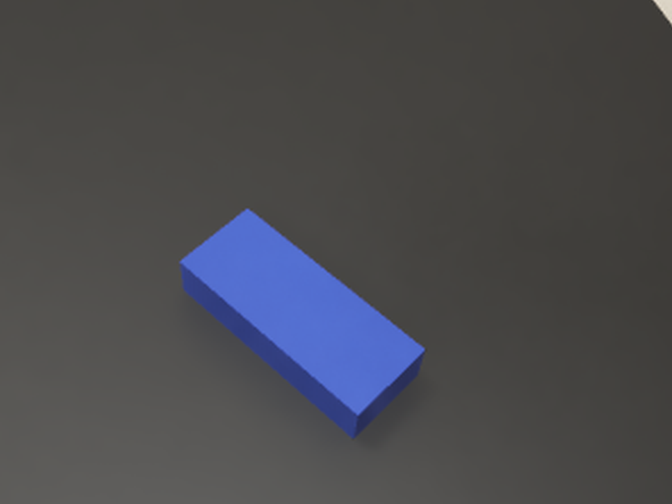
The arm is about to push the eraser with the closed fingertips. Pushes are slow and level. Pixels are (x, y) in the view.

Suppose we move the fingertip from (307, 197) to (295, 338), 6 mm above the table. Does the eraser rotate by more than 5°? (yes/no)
yes
